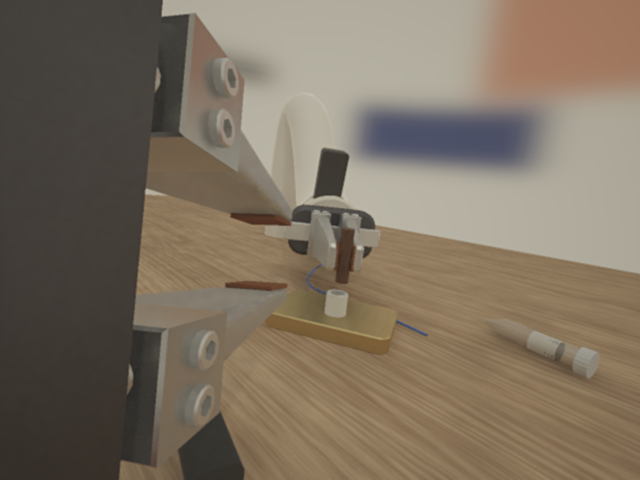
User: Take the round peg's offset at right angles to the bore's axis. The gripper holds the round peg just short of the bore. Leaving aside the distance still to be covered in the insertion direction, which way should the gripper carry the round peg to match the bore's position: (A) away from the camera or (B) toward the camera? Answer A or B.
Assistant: A
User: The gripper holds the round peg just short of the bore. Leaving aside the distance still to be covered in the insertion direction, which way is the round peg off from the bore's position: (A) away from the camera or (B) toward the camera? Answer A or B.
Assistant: B
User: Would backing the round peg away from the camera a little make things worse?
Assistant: No
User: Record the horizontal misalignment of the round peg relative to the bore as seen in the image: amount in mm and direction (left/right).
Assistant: 1.9 mm right
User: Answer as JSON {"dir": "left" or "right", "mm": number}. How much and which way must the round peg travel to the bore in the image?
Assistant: {"dir": "left", "mm": 1.9}
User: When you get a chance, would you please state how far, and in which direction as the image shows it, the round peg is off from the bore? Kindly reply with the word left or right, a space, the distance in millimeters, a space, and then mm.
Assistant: right 1.9 mm
